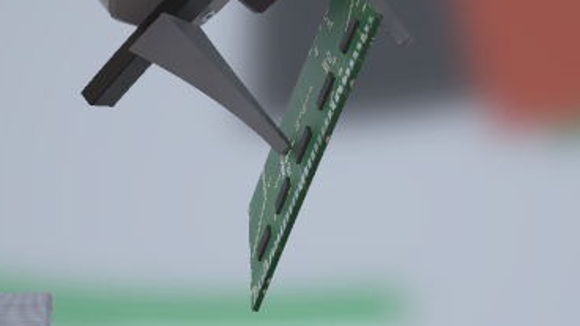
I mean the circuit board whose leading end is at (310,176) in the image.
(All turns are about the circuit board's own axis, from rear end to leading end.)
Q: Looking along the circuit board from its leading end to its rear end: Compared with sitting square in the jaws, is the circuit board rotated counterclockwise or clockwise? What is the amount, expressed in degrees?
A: counterclockwise, 25°

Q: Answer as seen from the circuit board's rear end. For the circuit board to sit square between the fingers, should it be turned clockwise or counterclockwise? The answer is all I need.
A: counterclockwise
